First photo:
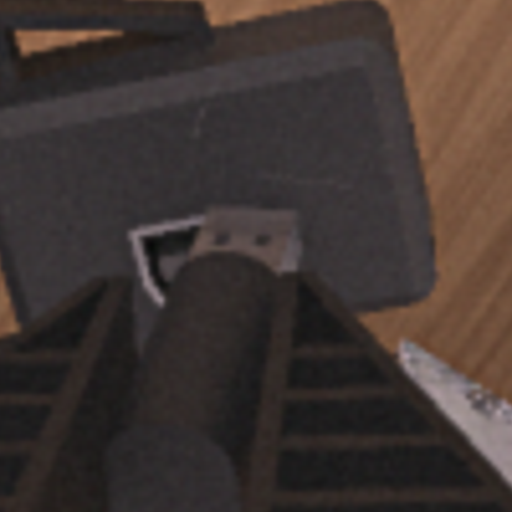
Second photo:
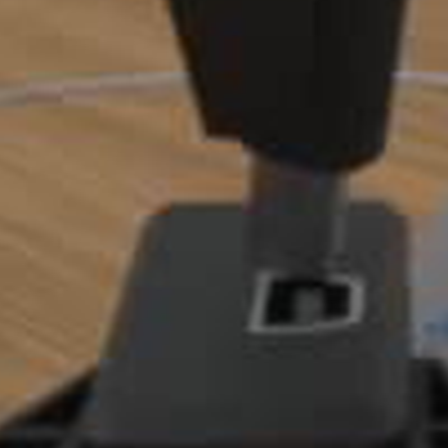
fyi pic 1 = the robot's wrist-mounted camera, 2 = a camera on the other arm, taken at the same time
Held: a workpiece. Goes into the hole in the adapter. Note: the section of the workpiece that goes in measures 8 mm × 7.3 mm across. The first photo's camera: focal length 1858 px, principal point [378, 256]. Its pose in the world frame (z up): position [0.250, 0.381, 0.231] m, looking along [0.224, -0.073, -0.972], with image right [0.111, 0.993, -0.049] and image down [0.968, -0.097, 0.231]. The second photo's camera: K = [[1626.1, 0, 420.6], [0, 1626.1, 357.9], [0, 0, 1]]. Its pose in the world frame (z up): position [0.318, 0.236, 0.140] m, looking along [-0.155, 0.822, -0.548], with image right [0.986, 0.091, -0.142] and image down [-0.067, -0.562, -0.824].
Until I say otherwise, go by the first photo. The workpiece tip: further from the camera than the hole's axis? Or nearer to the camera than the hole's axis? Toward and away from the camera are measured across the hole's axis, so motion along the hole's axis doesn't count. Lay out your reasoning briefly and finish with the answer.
The first photo: leading end at [256, 243], hole at [193, 266]
The second photo: leading end at [294, 251], hole at [308, 301]
Let g be the gap along the axis, d the offset away from the first photo's camera, and s the offset to the right in the first photo
s ≈ 5.0 mm
In the first photo it looks -3.4 mm out along the axis: 0.37 g + 0.93 d - 0.04 s = -3.4
In the second photo it looks 4.5 mm out along the axis: 0.86 g - 0.26 d + 0.43 s = 4.5
Solving: g = 1.5 mm, d = -4.0 mm
=> Nearer
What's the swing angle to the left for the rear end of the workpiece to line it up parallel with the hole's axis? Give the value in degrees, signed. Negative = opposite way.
-4
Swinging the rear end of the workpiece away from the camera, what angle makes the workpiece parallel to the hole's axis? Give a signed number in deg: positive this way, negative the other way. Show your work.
Leading end at [256, 243]
30 mm back along its center line: [188, 444]
If it were straight, that would be at [230, 382]
The difference has a component of 74.0 px further from the camera
At about 12.19 px/mm, that's 74.0 / 12.19 = 6.1 mm
Its rear end leans asin(6.1 / 30) = 12° that way, so its leading end points nearer to the camera
=> -12
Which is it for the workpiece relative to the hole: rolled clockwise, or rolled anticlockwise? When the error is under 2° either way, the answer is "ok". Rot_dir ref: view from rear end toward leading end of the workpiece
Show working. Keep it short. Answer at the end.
Across its leading end, its midline runs from [212, 242] to [301, 243]
Matched to the hole, that would run from [214, 248] to [300, 237]
So it's rolled about 10° clockwise
=> Clockwise
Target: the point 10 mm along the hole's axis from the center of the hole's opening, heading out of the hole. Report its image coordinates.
[182, 307]
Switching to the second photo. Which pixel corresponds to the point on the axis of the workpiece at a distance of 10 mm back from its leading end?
[305, 157]
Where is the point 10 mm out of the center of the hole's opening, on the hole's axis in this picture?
[301, 196]
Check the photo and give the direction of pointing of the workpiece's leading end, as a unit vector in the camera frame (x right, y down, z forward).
[-0.14, 0.75, 0.65]
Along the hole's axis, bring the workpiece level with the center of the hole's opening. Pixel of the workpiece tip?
[295, 266]
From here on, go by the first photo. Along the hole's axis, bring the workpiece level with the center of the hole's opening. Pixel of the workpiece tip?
[258, 237]
